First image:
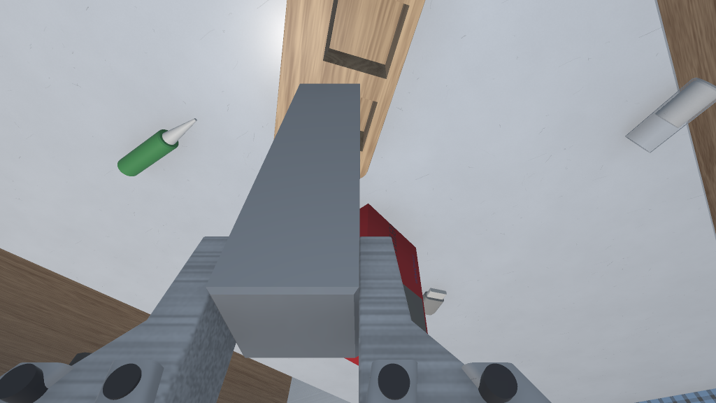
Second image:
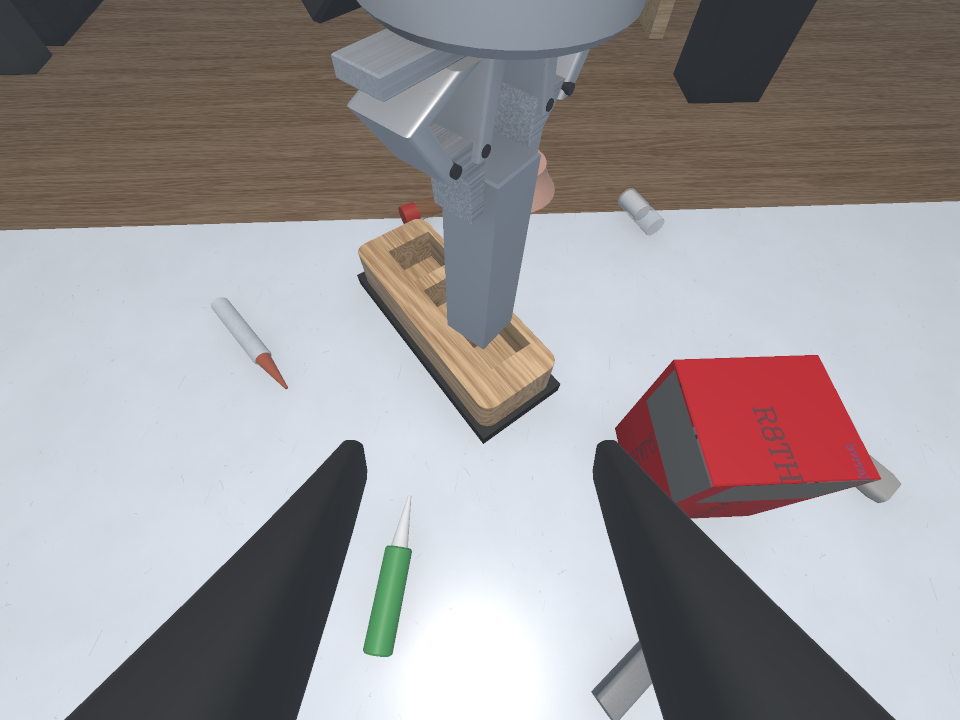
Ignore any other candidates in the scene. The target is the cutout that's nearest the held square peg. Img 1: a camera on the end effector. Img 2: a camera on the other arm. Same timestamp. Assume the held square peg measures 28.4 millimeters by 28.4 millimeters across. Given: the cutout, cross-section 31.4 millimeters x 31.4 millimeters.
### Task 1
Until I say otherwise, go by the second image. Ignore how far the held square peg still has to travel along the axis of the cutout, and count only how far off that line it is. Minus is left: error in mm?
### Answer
-11.0 mm
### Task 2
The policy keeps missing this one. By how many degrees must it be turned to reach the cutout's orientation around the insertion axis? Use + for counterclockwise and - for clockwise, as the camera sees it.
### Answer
-15°
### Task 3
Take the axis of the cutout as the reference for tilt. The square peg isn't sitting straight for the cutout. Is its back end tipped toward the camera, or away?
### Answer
Away
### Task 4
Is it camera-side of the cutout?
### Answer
No.
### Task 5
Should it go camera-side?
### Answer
Yes.
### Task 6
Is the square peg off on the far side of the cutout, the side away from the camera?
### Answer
Yes
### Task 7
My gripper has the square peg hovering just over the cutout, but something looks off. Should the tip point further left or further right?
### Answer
Further right.
